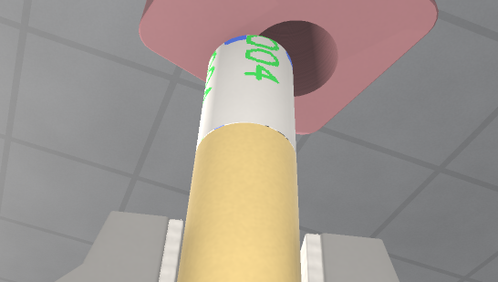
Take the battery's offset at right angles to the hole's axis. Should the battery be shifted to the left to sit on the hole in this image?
No
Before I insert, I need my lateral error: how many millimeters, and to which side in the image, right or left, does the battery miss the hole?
9.0 mm, left
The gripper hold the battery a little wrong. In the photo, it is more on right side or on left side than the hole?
Left side
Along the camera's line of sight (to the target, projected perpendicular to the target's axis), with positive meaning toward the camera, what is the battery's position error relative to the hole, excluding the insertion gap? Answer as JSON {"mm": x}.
{"mm": -1.0}
